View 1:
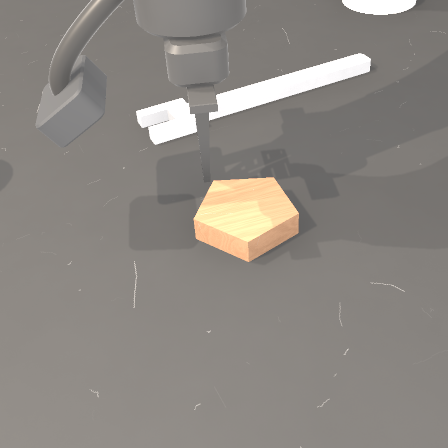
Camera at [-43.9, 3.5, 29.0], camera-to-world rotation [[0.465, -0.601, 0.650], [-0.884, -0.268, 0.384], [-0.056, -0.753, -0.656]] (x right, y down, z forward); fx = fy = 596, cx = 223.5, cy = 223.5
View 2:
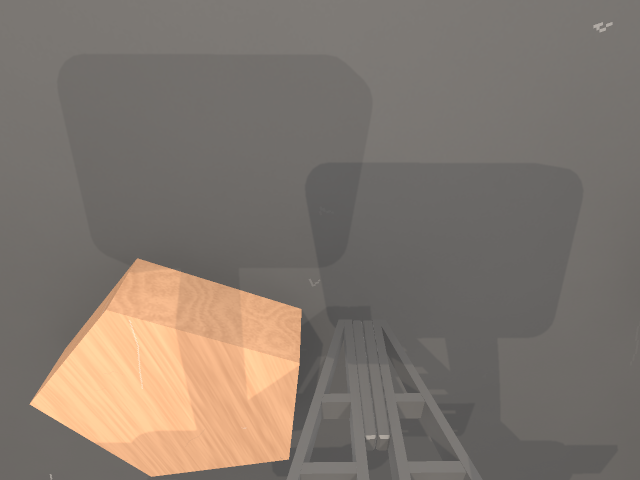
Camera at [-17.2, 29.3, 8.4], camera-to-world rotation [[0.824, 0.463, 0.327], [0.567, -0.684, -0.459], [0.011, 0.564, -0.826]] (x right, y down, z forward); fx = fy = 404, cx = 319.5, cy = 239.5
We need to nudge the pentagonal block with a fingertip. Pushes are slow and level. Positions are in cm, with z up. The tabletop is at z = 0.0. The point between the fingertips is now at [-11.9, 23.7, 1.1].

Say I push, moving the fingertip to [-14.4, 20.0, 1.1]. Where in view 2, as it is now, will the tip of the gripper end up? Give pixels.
[208, 367]

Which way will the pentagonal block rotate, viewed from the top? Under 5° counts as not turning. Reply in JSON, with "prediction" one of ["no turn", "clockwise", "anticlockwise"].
{"prediction": "anticlockwise"}

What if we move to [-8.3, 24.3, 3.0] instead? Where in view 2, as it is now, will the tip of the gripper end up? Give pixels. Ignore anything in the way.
[503, 428]
